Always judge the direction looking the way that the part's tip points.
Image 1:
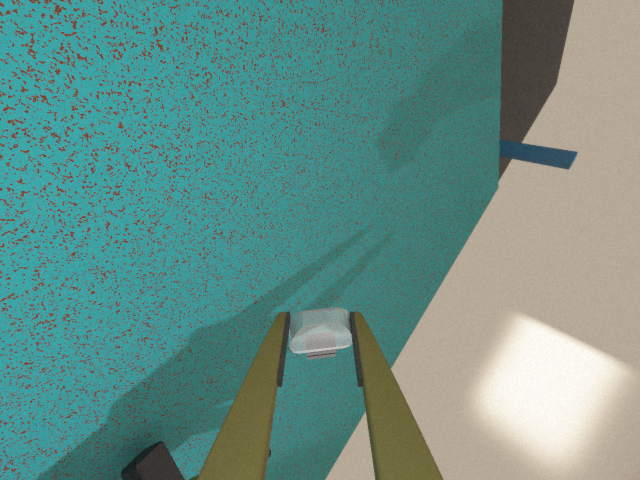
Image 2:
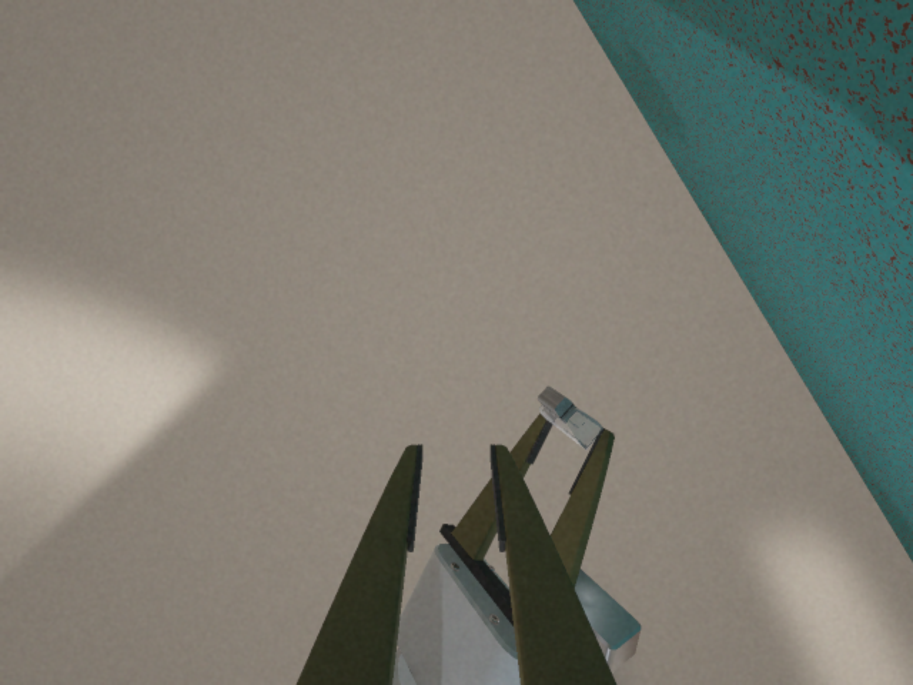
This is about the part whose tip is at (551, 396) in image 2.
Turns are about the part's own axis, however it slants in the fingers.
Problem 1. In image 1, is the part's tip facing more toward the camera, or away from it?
away

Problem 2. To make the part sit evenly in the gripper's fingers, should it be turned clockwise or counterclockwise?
clockwise
